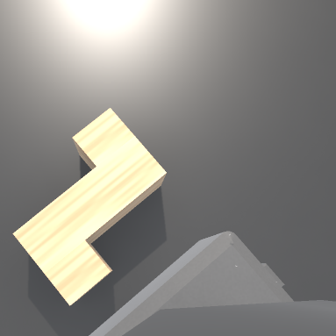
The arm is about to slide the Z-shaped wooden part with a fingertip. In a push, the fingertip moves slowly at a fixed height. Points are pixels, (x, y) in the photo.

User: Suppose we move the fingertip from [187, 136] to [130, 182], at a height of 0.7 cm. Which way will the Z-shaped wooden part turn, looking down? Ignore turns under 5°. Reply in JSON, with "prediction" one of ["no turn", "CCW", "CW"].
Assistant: {"prediction": "no turn"}
